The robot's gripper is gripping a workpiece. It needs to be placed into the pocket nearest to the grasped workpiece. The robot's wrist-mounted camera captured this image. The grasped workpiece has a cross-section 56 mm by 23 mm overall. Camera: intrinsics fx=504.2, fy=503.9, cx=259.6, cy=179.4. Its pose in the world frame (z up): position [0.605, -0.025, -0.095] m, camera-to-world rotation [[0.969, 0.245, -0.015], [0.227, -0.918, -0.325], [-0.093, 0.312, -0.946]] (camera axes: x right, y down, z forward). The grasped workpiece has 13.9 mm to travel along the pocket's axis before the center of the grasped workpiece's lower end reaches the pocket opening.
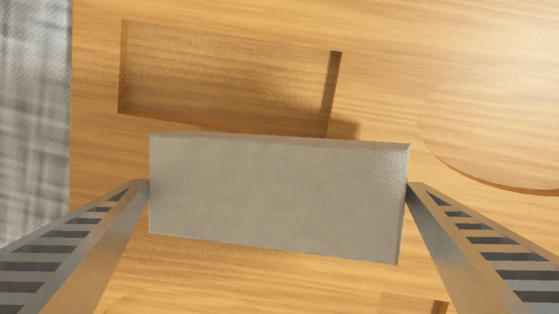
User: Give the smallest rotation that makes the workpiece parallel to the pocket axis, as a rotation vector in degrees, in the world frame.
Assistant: [7, 15, 0]

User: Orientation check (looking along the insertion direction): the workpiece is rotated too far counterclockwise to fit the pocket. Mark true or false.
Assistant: True

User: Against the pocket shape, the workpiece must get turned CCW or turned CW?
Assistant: CW

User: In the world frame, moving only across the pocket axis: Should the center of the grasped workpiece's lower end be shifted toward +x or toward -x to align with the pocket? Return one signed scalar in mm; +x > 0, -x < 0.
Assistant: -23.1

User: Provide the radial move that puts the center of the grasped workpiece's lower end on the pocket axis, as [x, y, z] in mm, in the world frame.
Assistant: [-23.1, 17.7, 0.0]

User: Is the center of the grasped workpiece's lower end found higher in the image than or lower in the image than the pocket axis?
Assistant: lower

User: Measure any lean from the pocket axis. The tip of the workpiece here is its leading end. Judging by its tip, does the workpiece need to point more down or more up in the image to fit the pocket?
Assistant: up

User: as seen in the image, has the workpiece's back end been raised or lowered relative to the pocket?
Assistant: it's been raised.

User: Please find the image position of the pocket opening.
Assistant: [225, 83]

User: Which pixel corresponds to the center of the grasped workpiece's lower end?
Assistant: [291, 182]

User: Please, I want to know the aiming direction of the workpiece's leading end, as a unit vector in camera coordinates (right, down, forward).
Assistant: [0.31, -0.13, 0.94]

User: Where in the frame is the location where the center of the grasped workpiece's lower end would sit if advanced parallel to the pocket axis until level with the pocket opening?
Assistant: [292, 166]

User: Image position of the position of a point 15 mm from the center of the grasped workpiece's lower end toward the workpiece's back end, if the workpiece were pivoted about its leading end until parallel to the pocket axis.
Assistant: [288, 203]

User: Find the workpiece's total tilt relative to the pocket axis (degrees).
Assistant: 16.4
